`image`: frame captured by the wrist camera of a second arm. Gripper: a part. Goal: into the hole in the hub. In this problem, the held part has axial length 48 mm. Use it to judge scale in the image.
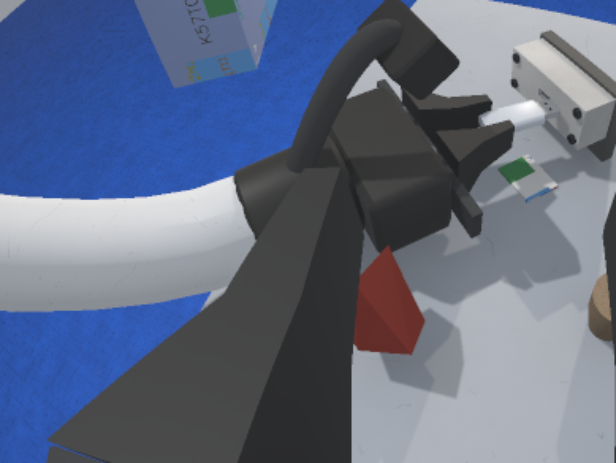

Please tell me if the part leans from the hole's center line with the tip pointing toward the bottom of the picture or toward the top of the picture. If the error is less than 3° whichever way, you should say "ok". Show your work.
Tip at [555, 107]
20 mm back along its center line: [526, 114]
If it were straight, that would be at [529, 117]
The difference has a component of 3.2 px toward the top of the picture
At about 1.68 px/mm, that's 3.2 / 1.68 = 1.9 mm
Its back end leans asin(1.9 / 20) = 5° that way, so its tip points toward the bottom of the picture
So: down
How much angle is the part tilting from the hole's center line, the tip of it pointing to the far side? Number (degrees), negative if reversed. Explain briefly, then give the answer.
Tip at [555, 107]
20 mm back along its center line: [526, 114]
If it were straight, that would be at [529, 117]
The difference has a component of 1.4 px to the far side
At about 0.8 px/mm, that's 1.4 / 0.8 = 1.7 mm
Its back end leans asin(1.7 / 20) = 5° that way, so its tip points to the near side
So: -5
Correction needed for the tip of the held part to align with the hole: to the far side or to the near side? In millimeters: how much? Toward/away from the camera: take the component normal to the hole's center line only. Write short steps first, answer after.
Tip at [555, 107], hole at [544, 97]
Gap along the axis ≈ 3.6 mm
Pushed straight in, it lands at [560, 105]
Its miss has a component of 11.5 px to the near side
Scale that way ≈ 0.84 px/mm
Offset = 11.5 / 0.84 = 13.7 mm
So: 13.7 mm to the far side
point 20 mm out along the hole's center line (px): [518, 106]
